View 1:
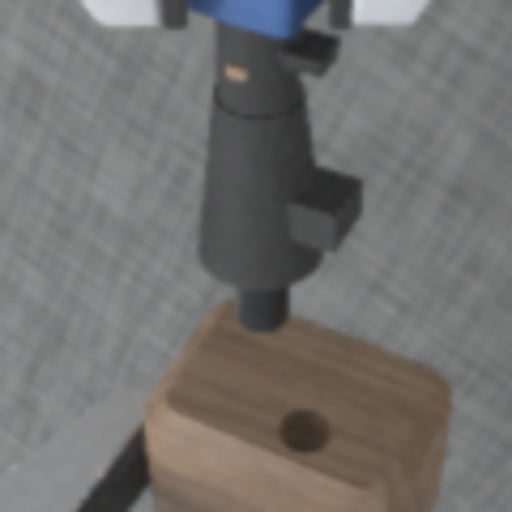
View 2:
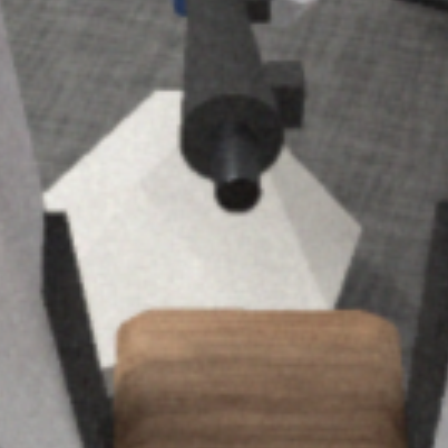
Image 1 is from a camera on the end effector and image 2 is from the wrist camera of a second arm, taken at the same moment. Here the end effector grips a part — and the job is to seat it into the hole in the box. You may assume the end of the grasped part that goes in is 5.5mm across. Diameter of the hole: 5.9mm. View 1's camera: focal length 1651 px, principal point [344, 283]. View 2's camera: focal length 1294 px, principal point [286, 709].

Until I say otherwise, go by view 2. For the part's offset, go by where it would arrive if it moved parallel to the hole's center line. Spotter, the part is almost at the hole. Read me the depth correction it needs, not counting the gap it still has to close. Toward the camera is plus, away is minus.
-1 mm
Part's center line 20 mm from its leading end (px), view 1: [260, 159]
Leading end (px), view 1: [262, 315]
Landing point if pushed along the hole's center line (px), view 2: [242, 328]
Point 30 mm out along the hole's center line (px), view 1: [309, 246]
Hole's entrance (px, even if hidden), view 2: [283, 333]
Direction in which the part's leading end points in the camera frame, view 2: [0.10, 0.89, -0.44]

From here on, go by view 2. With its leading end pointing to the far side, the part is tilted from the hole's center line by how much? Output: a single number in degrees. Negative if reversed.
-6
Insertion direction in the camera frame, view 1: [-0.03, 0.65, 0.76]
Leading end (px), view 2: [238, 196]
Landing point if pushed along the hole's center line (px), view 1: [263, 422]
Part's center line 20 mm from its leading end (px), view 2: [224, 78]
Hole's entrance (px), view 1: [305, 431]

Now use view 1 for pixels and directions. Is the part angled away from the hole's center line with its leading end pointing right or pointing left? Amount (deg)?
0°

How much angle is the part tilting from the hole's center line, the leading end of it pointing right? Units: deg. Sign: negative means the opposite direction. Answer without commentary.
0
